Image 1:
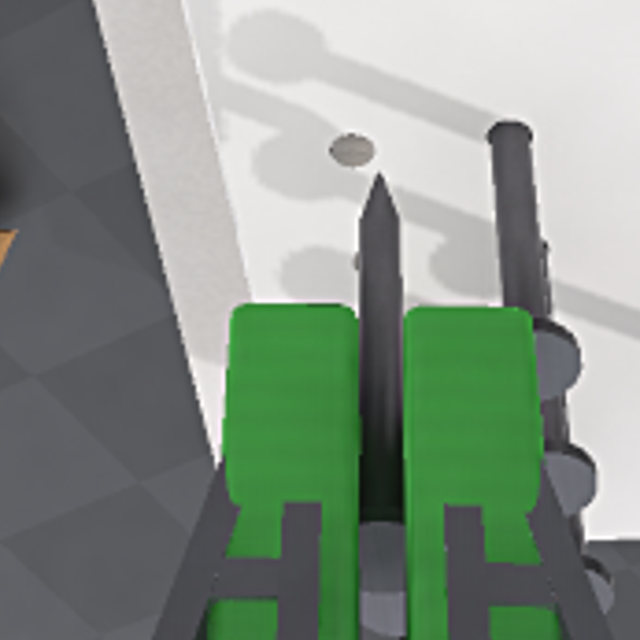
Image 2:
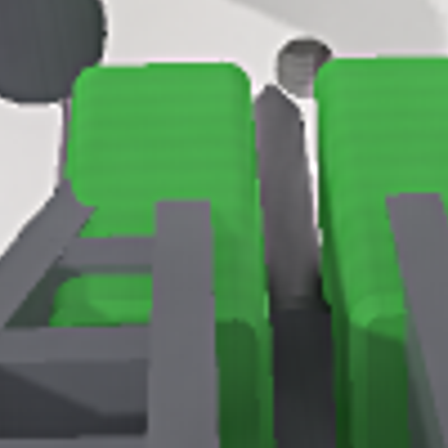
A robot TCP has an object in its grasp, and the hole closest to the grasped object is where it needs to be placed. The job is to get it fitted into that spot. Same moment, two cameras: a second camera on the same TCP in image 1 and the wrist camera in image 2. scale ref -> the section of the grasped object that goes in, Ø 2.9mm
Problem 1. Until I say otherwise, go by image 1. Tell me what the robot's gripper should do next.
Shift the object 1.9 mm left. Then push it straight in.
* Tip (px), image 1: (379, 174)
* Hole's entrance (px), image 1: (352, 150)
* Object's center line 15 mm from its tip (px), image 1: (381, 353)
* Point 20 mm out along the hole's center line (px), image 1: (350, 389)
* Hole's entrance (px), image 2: (305, 68)
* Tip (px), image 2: (270, 86)
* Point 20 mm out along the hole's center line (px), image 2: (330, 251)
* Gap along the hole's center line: 2.2 mm
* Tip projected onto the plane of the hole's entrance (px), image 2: (268, 68)
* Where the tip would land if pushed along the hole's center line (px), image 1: (379, 151)
